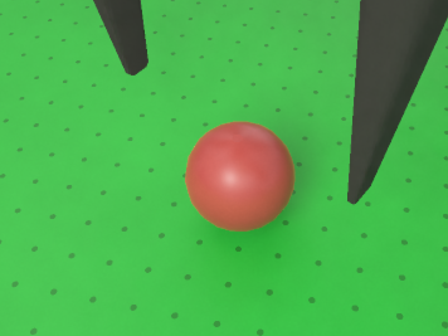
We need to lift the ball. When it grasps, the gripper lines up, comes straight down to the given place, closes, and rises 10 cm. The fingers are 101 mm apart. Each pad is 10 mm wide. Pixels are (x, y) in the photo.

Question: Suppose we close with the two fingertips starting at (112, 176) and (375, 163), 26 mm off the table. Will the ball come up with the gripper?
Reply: Yes
